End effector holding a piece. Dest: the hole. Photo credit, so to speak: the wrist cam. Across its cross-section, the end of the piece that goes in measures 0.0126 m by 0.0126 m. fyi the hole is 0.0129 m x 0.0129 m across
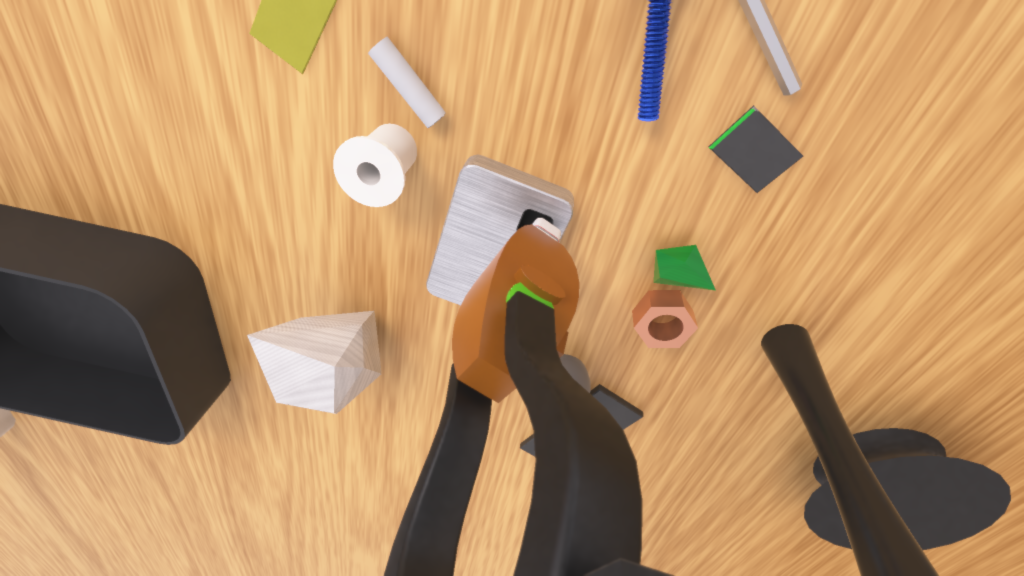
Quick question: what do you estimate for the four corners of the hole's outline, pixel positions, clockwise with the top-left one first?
(526, 208), (554, 219), (543, 243), (515, 232)
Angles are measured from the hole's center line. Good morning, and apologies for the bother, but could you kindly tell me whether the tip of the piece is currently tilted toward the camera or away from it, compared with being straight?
Toward
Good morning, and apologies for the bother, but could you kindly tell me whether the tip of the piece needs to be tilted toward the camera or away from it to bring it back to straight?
Away
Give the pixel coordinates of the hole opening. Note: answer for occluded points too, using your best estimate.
(534, 226)
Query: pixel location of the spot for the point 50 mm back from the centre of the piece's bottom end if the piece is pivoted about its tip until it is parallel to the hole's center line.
(531, 303)
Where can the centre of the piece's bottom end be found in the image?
(543, 233)
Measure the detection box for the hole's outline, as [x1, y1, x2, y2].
[515, 208, 554, 243]
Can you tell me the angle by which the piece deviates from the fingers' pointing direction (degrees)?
13 degrees
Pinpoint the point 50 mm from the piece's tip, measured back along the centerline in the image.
(515, 309)
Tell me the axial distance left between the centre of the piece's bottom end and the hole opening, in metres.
0.003 m
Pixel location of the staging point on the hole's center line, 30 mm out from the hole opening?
(527, 263)
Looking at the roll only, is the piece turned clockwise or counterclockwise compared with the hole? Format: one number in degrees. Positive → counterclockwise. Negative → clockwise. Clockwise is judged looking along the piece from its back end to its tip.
-13
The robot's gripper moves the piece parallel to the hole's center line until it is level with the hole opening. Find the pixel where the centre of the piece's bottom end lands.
(543, 230)
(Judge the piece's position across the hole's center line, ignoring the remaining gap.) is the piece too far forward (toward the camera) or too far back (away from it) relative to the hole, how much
too far back, 1 mm
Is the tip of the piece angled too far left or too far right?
Too far right
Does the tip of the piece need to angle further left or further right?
Further left
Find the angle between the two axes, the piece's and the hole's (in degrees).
8 degrees
